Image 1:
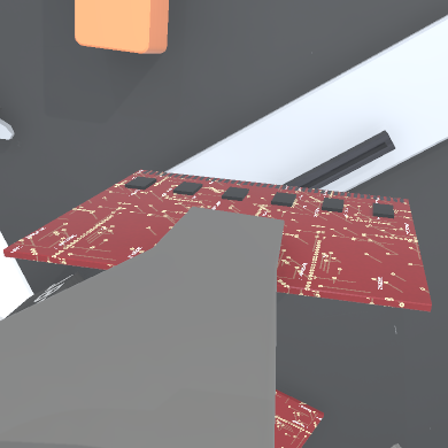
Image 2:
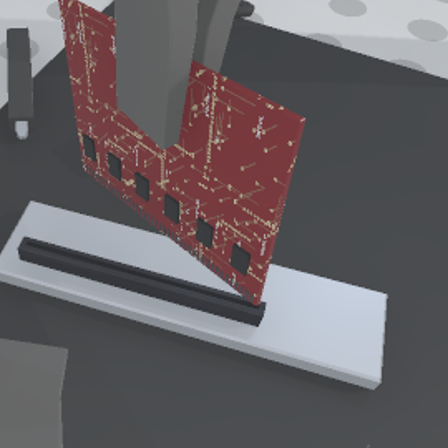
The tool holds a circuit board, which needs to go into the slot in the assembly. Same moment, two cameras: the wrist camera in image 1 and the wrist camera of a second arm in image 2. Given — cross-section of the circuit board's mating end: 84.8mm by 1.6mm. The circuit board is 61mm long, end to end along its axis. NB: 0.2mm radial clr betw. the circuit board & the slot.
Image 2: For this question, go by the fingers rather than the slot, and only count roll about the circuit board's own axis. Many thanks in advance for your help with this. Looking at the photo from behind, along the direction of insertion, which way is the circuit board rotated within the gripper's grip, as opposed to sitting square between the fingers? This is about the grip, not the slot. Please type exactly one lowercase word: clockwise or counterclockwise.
counterclockwise

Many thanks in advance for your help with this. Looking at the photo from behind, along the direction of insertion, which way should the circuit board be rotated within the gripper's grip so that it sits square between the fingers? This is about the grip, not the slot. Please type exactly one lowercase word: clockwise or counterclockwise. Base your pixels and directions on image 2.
clockwise

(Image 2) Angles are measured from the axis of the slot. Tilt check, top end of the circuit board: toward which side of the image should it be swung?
Right

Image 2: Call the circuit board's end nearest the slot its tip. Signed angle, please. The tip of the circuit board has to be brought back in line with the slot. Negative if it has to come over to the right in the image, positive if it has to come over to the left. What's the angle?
7°

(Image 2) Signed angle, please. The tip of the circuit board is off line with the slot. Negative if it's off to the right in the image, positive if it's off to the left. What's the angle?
-7°

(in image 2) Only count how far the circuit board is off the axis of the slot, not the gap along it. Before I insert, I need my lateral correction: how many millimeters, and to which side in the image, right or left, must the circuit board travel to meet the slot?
6 mm, left

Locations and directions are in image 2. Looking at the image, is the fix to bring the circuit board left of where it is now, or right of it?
The fix is to bring it left.

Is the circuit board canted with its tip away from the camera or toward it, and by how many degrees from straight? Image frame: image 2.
Tip toward the camera, 3°

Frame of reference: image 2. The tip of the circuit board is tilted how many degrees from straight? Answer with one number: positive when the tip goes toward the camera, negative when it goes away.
+3°

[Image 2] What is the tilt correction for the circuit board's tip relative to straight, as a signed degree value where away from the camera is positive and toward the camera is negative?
+3°

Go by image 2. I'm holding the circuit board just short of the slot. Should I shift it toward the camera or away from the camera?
I should shift it toward the camera.

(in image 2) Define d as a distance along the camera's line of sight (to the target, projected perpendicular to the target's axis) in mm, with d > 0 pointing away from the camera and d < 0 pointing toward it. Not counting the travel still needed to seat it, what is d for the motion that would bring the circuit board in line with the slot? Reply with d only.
-8

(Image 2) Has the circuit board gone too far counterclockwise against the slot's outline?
No

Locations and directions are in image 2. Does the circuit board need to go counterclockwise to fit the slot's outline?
Yes
